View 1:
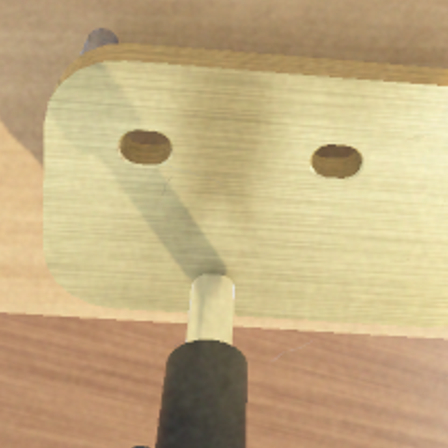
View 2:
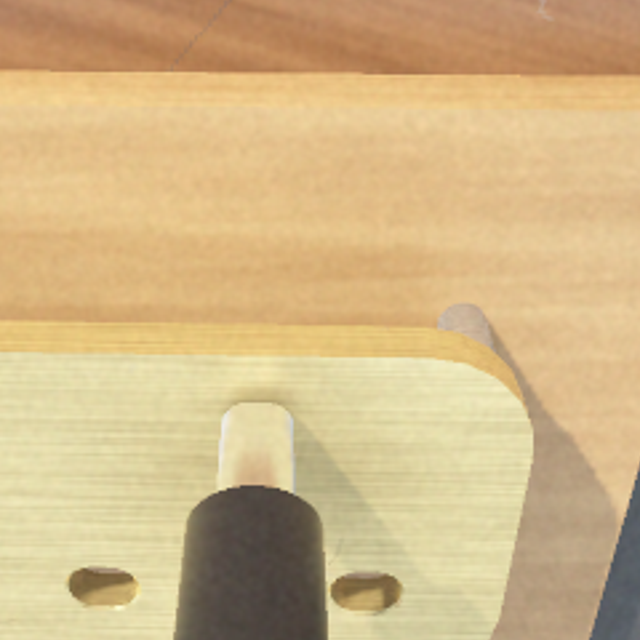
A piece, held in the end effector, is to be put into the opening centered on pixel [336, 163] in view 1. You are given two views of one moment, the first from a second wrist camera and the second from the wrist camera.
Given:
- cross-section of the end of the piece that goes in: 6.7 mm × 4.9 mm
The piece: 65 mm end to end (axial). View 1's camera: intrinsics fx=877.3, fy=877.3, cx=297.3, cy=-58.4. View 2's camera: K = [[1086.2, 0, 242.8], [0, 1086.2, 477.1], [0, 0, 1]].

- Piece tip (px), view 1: [213, 286]
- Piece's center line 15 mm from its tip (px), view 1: [207, 363]
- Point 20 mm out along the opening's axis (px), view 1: [348, 253]
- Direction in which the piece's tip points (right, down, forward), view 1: [-0.03, -0.35, 0.94]
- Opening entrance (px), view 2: [102, 589]
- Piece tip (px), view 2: [257, 423]
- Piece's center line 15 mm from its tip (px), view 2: [254, 528]
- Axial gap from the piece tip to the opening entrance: 1.2 mm
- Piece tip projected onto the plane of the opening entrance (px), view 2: [257, 415]
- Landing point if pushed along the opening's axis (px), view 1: [213, 281]
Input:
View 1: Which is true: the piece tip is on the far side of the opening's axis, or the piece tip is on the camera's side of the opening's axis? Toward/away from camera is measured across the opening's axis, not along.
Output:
Far side
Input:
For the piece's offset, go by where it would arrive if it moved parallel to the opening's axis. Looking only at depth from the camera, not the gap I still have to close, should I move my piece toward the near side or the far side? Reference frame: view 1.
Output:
Toward the near side.
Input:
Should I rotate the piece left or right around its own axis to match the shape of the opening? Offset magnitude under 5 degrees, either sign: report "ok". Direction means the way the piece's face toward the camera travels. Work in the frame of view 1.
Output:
ok
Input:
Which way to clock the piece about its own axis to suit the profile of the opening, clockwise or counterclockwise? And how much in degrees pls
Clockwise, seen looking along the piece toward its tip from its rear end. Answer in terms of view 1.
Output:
0 degrees
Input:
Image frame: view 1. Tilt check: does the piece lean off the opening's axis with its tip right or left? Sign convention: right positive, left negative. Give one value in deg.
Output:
0
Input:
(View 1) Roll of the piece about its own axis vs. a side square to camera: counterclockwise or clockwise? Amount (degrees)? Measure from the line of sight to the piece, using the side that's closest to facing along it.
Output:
1 degree clockwise
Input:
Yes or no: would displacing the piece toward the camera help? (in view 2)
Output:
No
